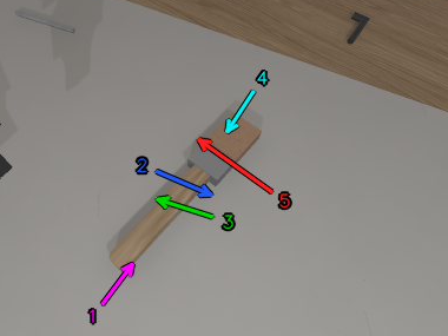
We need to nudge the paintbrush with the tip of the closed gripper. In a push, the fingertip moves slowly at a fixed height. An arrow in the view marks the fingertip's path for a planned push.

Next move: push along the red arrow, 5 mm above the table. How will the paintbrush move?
It slides, and turns counterclockwise by about 30° (seen from above).
